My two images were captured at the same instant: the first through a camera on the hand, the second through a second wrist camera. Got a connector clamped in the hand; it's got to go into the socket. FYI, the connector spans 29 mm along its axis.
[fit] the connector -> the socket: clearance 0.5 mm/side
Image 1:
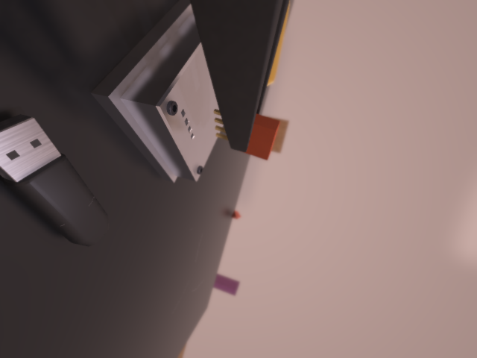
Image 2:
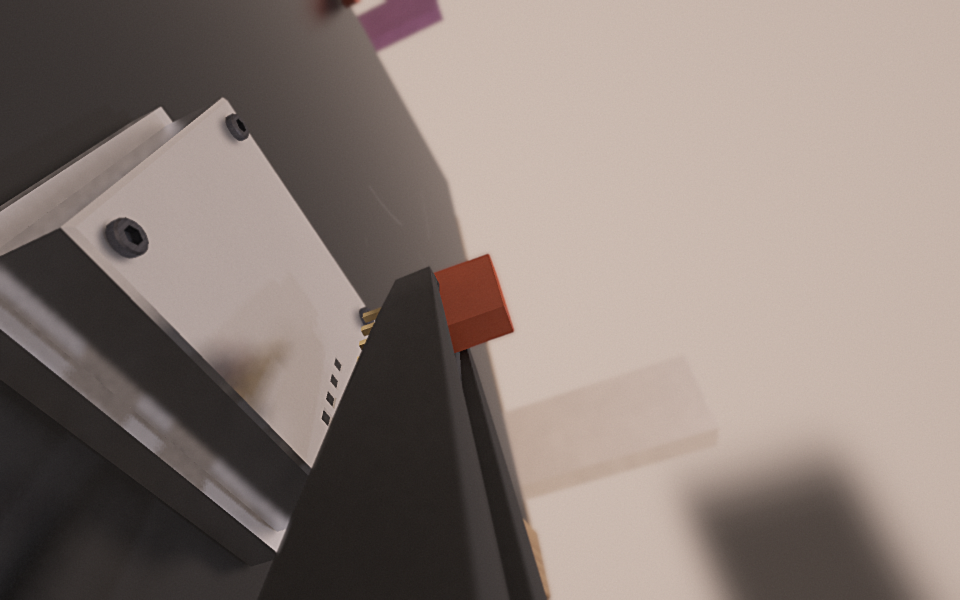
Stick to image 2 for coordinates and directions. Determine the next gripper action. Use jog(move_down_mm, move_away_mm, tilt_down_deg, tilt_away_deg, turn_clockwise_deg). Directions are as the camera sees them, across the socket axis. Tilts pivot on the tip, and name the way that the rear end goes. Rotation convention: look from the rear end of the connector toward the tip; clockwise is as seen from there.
jog(7.7, 1.5, -1, -6, -3)
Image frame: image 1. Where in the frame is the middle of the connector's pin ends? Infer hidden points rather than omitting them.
[215, 123]
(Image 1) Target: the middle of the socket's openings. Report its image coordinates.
[188, 125]
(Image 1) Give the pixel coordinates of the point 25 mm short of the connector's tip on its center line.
[264, 139]
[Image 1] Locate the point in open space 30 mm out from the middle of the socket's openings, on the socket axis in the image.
[250, 139]
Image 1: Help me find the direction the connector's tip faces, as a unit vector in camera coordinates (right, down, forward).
[-0.93, -0.34, 0.15]
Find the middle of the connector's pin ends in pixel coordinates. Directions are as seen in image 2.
[361, 338]
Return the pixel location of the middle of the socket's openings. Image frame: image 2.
[333, 389]
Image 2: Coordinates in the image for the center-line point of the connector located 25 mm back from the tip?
[479, 297]
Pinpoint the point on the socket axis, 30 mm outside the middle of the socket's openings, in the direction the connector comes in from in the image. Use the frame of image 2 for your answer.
[467, 341]
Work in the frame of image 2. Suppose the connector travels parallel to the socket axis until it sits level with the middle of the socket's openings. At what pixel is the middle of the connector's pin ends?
[317, 355]
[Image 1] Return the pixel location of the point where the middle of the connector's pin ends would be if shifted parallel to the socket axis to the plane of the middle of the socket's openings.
[196, 119]
